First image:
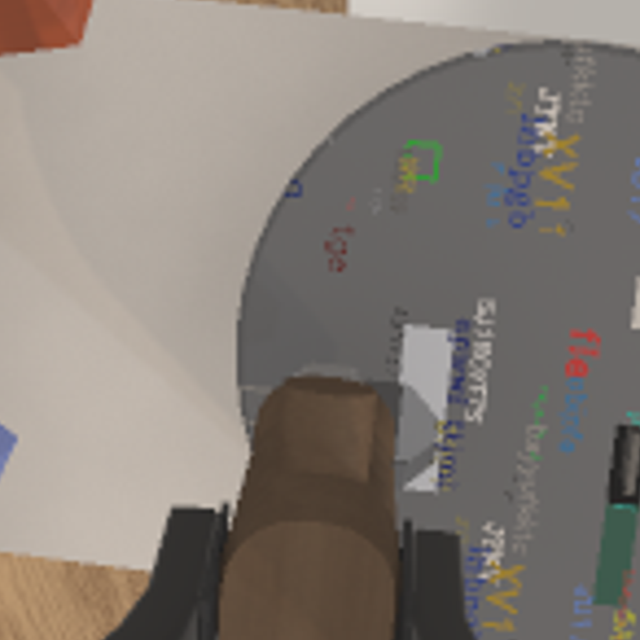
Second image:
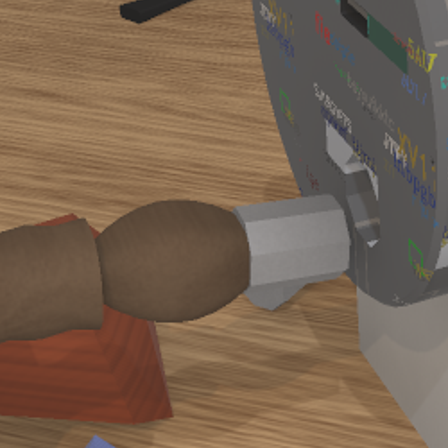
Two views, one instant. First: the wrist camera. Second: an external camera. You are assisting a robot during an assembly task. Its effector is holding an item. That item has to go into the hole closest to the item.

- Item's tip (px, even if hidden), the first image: (327,412)
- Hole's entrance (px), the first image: (382,435)
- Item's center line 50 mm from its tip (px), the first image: (318,501)
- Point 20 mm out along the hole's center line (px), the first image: (370,469)
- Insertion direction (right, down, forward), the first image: [0.10, -0.21, 0.97]
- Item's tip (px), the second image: (336,235)
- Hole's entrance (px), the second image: (362,200)
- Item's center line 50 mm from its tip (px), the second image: (63,277)
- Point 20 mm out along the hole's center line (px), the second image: (259,226)
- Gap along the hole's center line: 0.42 cm
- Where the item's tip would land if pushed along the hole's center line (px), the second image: (356,230)
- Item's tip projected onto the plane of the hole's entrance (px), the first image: (330,405)
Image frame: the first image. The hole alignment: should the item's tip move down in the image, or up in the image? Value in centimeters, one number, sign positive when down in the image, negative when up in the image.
0.45
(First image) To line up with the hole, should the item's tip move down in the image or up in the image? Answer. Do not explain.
Down
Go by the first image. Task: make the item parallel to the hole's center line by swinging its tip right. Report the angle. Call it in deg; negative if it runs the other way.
6
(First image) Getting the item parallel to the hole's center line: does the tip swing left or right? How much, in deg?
Right, 6°
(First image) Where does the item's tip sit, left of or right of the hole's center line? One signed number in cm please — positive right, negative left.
-0.82
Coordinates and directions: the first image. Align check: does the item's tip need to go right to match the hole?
Yes
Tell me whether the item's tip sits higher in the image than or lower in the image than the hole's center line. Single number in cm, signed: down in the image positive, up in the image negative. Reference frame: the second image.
0.52
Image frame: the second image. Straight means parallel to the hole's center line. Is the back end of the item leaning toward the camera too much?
Yes
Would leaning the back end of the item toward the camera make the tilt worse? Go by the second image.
Yes
